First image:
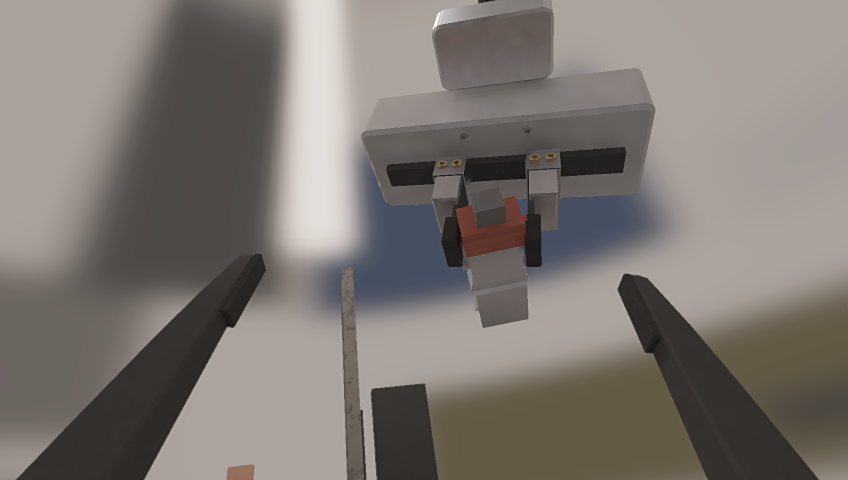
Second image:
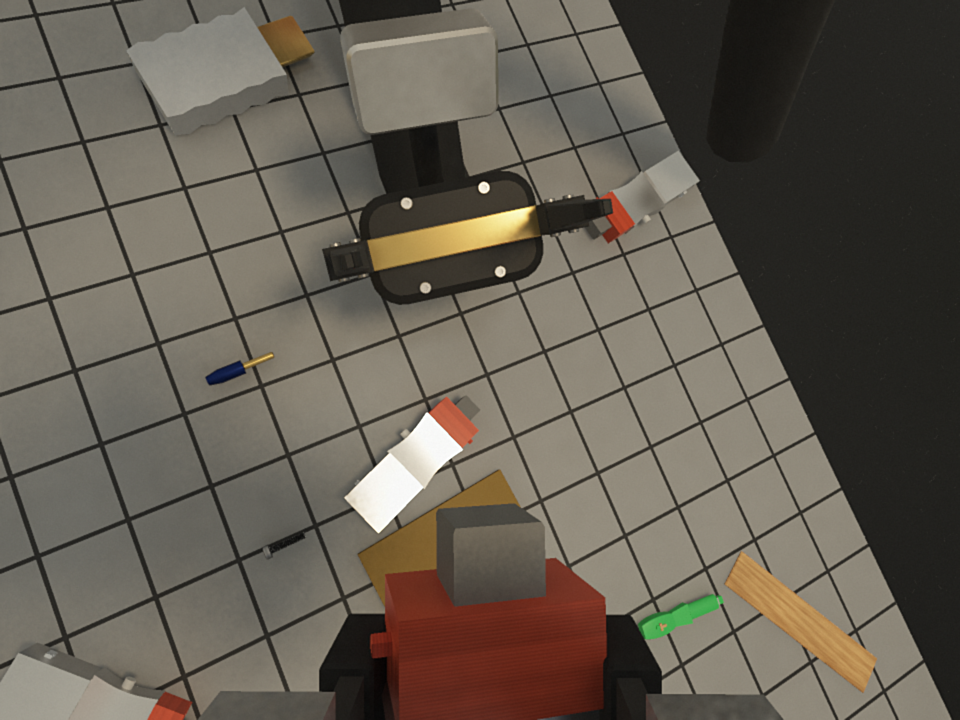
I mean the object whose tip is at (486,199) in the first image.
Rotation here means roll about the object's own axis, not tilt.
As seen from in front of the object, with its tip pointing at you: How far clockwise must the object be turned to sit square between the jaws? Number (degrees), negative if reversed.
15

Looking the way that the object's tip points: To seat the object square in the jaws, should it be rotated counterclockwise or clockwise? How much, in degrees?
15° counterclockwise

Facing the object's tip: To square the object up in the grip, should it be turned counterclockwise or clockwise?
clockwise

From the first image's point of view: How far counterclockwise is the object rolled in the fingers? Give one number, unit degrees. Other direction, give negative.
15
